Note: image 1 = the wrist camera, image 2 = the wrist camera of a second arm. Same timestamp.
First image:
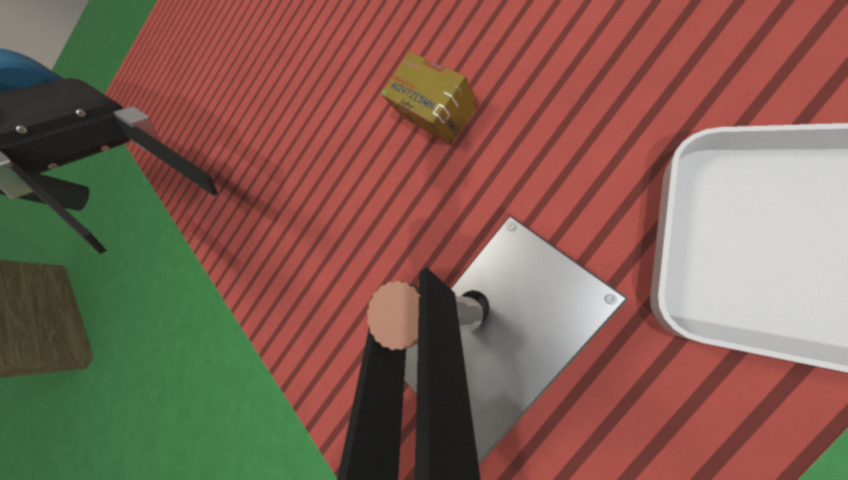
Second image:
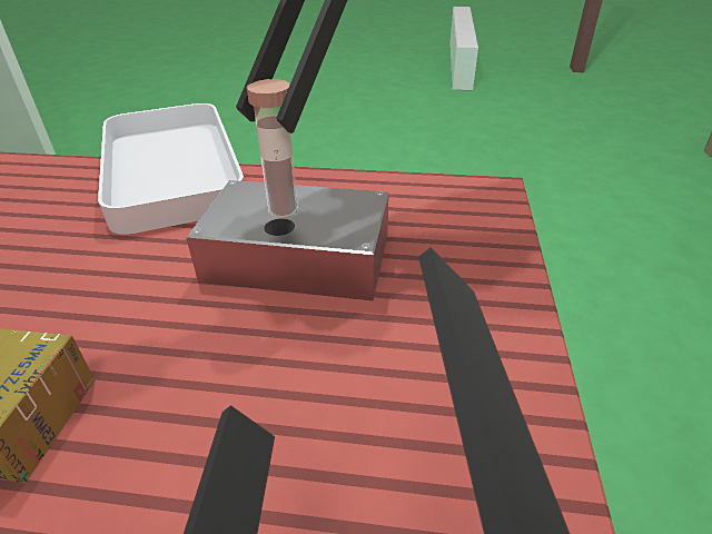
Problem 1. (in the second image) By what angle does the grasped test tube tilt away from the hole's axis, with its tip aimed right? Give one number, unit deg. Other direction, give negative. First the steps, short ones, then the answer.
Tip at [283, 210]
50 mm back along its center line: [274, 135]
If it were straight, that would be at [274, 135]
The difference has a component of 0.0 px right
At about 1.77 px/mm, that's 0.0 / 1.77 = 0.0 mm
Its tail end leans asin(0.0 / 50) = 0° that way
Answer: 0
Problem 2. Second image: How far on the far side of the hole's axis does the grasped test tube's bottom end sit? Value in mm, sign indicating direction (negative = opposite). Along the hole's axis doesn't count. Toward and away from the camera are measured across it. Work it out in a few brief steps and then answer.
The second image: tip at [283, 210], hole at [279, 226]
The first image: tip at [467, 314], hole at [473, 307]
Let g be the gap along the axis, d the offset away from the second image's camera, and s the offset to the right in the second image
s ≈ 3.8 mm
In the second image it looks 9.8 mm out along the axis: 0.84 g + 0.55 d = 9.8
In the first image it looks 3.3 mm out along the axis: 0.3 g - 0.91 d + 0.3 s = 3.3
Solving: g = 10.9 mm, d = 1.2 mm
Answer: 1.2
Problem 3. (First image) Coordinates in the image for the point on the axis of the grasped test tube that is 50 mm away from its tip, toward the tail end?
[429, 314]
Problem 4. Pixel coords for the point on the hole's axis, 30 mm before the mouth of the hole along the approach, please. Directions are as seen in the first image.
[455, 306]
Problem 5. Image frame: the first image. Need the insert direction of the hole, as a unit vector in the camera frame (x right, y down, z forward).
[0.43, 0.20, 0.88]
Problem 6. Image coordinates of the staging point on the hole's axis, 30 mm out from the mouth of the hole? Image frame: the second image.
[274, 185]
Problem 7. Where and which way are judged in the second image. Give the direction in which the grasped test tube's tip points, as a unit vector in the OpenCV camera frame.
[0.01, 0.79, 0.61]
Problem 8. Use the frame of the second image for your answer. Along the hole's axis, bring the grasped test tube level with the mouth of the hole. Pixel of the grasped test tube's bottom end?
[285, 225]
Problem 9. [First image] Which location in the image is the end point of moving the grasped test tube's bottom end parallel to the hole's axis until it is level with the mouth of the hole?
[473, 314]
